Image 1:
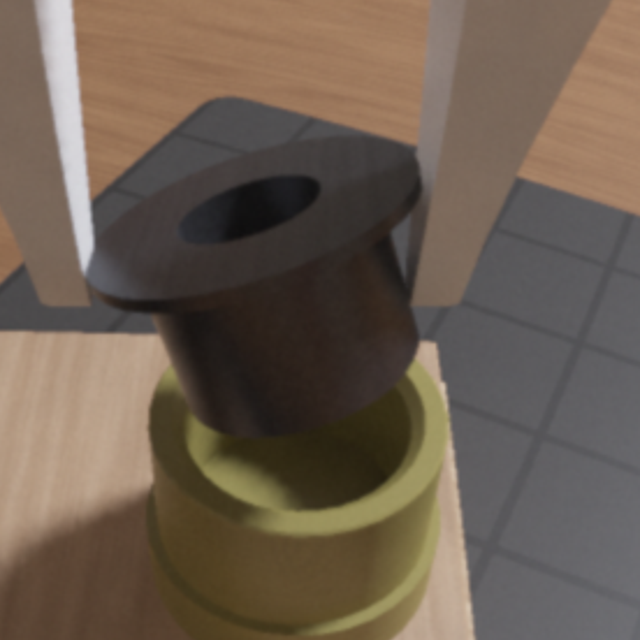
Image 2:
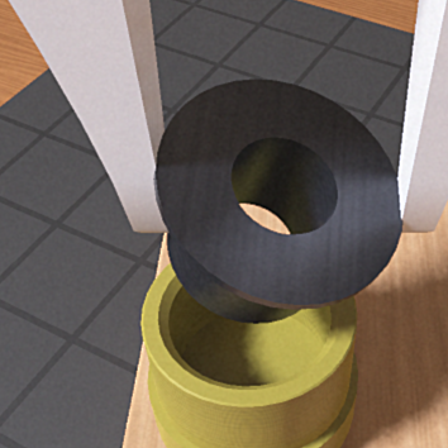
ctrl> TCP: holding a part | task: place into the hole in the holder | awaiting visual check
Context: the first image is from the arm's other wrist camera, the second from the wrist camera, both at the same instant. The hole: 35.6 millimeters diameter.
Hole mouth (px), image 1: (298, 412)
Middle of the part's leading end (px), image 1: (301, 363)
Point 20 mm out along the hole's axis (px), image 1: (303, 315)
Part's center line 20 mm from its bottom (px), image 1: (259, 238)
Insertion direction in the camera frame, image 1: [0.00, 0.72, 0.69]
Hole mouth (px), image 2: (249, 310)
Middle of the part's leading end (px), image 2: (248, 246)
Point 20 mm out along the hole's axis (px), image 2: (245, 249)
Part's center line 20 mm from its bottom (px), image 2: (277, 197)
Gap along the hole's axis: 15.4 mm
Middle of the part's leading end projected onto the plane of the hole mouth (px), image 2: (251, 292)
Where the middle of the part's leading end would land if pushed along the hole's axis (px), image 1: (298, 436)
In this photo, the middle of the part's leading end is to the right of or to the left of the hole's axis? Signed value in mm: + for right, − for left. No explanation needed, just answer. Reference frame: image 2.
+0.6
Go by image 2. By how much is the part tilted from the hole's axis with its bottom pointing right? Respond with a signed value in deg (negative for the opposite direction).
-17
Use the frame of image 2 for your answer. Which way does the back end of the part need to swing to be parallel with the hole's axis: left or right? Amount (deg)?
Left, 17°
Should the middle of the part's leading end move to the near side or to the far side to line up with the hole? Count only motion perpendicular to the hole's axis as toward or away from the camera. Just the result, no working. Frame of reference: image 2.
Near side
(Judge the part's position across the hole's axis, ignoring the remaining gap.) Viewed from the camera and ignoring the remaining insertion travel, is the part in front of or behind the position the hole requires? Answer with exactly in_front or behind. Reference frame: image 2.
behind
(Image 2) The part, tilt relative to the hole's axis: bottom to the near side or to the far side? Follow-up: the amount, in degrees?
Far side, 15°
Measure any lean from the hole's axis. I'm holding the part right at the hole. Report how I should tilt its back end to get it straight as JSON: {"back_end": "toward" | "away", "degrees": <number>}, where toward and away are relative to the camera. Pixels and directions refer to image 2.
{"back_end": "away", "degrees": 15}
